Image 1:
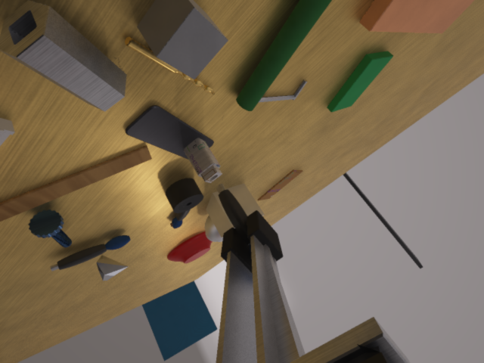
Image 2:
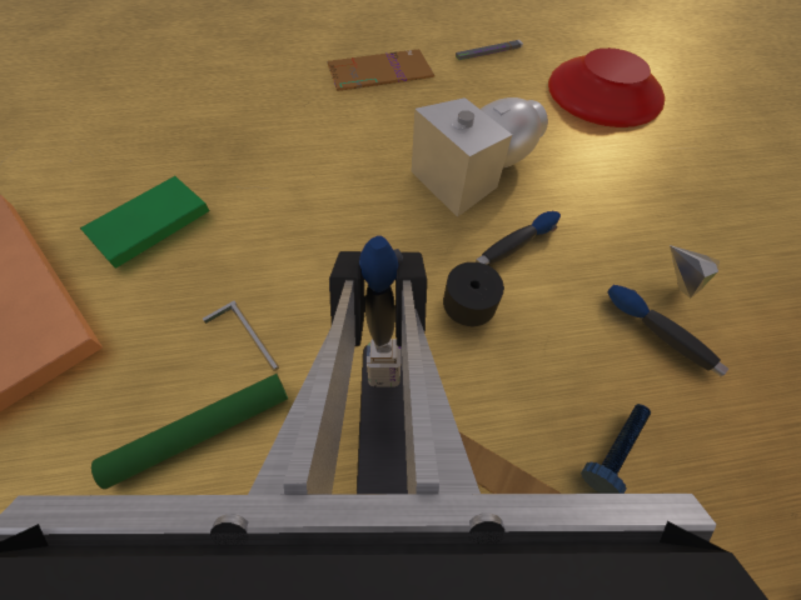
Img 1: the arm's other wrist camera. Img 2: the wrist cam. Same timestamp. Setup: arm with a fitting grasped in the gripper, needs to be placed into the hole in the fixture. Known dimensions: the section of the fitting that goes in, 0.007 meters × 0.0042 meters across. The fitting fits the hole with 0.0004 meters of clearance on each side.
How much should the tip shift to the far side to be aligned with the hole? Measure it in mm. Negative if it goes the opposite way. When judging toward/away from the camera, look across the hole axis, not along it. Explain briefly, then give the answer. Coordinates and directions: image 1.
Image 1: tip at [219, 186], hole at [213, 177]
Image 2: tip at [381, 343], hole at [383, 348]
Let g be the gap along the axis, d the offset away from image 1's camera, and s the offset to the right in image 1
s ≈ 0.5 mm
In image 1 it looks 7.8 mm out along the axis: 0.92 g + 0.38 d = 7.8
In image 2 it looks 2.5 mm out along the axis: 0.42 g + 0.85 d + 0.31 s = 2.5
Solving: g = 9.2 mm, d = -1.8 mm
=> 1.8
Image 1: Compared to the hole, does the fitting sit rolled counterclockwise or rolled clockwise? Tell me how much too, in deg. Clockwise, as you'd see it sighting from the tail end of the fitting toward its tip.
27° counterclockwise
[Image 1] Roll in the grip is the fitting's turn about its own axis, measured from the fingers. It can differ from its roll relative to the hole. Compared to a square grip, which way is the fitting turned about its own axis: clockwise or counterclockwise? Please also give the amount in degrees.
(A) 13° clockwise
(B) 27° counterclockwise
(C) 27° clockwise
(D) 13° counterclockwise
B
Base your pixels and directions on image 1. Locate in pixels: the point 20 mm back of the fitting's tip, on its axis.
[232, 207]
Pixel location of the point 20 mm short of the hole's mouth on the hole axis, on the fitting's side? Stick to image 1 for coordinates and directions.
[226, 198]
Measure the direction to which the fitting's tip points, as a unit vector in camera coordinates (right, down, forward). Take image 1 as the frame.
[-0.51, -0.79, 0.34]
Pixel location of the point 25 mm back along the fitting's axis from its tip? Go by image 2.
[380, 317]
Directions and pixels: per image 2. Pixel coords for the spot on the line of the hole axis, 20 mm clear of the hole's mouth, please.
[383, 329]
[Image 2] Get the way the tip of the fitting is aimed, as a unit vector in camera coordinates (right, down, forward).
[-0.02, 0.54, 0.84]
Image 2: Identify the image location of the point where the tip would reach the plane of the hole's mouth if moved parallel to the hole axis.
[381, 351]
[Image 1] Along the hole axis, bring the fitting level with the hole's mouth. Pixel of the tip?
[213, 176]
